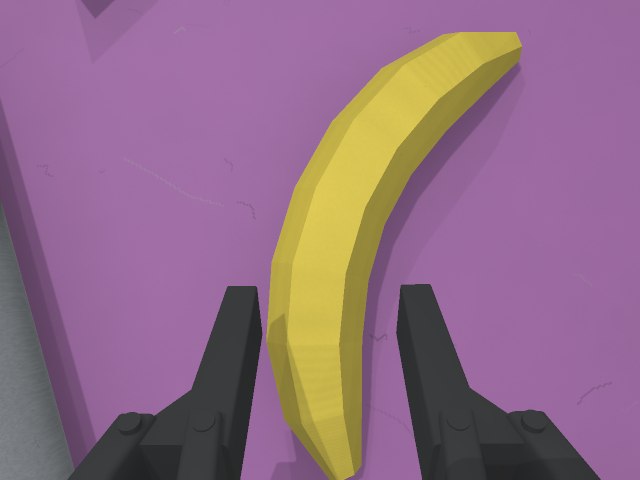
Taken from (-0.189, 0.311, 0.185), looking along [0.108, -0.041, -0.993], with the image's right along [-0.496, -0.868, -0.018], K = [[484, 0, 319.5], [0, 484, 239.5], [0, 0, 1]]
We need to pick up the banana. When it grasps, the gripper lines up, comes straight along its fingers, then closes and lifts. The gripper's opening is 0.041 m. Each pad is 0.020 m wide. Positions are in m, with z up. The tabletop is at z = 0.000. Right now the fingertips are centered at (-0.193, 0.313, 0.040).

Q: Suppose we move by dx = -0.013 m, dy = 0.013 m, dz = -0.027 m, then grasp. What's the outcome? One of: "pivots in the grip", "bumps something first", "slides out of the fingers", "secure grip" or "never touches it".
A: secure grip

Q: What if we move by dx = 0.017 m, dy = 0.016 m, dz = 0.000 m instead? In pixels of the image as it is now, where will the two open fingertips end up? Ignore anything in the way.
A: (185, 288) and (322, 286)

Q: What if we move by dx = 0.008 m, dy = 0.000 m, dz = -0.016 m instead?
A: (254, 287) and (378, 286)

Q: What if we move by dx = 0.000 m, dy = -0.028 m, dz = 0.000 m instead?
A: (342, 264) and (480, 262)
